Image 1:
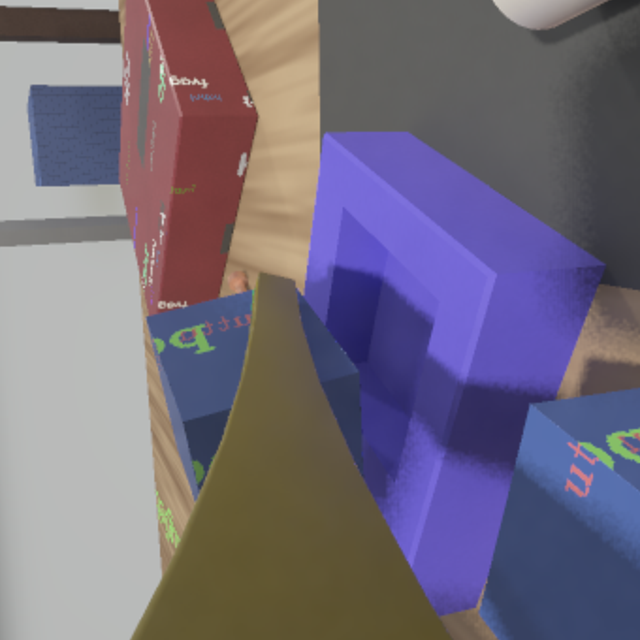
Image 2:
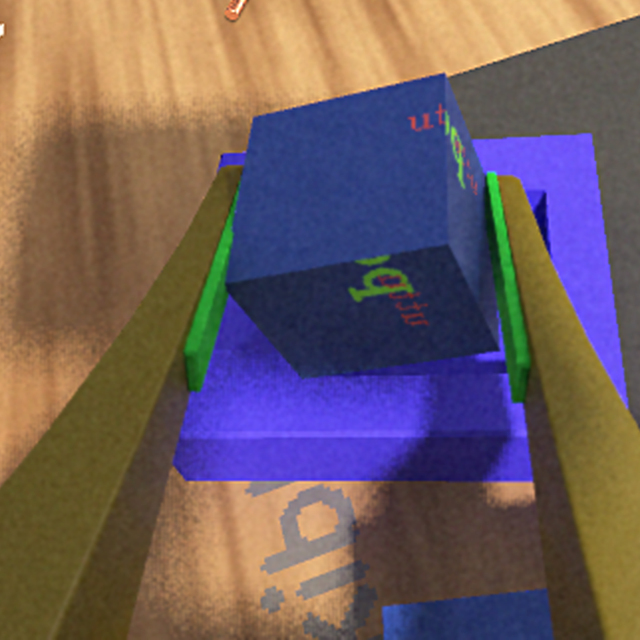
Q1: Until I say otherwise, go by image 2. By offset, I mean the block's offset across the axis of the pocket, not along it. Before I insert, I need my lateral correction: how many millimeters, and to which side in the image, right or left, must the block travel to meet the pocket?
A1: 5.6 mm, right
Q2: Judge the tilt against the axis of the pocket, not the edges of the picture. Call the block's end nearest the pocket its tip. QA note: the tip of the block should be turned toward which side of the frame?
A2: Left
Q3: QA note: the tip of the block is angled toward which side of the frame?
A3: Right
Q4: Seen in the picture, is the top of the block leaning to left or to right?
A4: left
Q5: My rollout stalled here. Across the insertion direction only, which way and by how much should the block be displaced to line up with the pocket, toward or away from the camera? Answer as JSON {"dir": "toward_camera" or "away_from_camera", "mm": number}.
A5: {"dir": "away_from_camera", "mm": 4.3}
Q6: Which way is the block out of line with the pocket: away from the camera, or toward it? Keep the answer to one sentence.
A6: It is out of line toward the camera.
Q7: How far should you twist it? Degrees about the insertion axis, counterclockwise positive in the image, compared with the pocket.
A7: -2
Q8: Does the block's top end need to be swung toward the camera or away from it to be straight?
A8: The top end needs to be swung toward the camera.
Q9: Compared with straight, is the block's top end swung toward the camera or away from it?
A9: The top end is swung away from the camera.
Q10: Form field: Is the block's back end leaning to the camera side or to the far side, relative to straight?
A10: The back end leans 2° to the far side.
